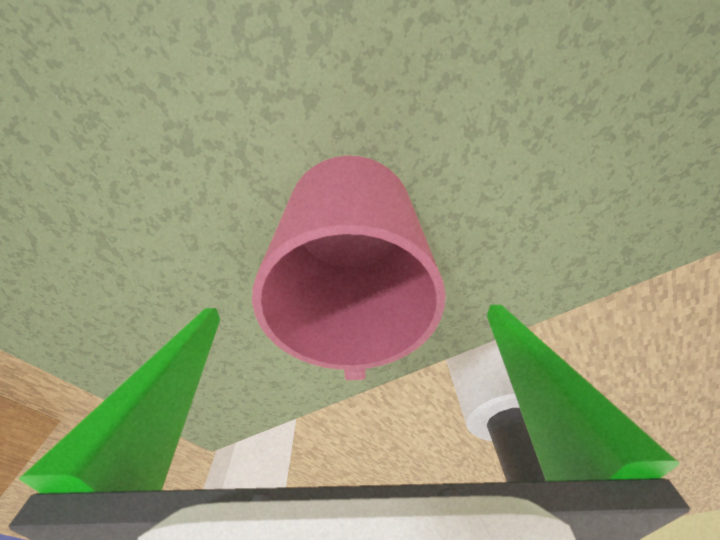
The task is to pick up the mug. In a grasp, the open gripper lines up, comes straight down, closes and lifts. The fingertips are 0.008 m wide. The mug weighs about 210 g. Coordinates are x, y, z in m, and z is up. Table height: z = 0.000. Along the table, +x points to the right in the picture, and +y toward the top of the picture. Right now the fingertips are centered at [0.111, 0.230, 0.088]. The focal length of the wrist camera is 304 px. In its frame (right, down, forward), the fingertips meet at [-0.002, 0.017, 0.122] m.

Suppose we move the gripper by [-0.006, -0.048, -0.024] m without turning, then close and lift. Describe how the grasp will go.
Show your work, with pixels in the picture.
Open fingertips: [247, 347] and [441, 344]
Their height above the table: 0.064 m
Way in: clear.
The fingers overlap it by 0.009 m from their tips.
Width at the pads: 0.011 m
Once gripped, the pads press on it head-on.
Weight: about 210 g
Center of mass: [350, 257], 0.041 m horizontally from the middle of where it's gripped
The pads can hold that.
Answer: It's held firmly, and lifts cleanly.
